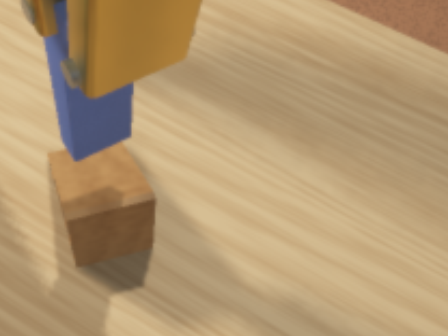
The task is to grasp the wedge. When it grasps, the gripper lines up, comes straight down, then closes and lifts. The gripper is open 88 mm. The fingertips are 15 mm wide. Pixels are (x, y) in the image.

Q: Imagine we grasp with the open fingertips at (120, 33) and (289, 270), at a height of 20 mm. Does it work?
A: No
